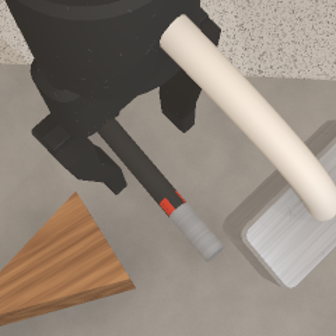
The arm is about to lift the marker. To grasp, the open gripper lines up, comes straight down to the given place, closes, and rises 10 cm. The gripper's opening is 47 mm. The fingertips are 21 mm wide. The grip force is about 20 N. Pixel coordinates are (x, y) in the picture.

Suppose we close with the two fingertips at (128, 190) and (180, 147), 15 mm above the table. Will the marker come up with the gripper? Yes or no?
No
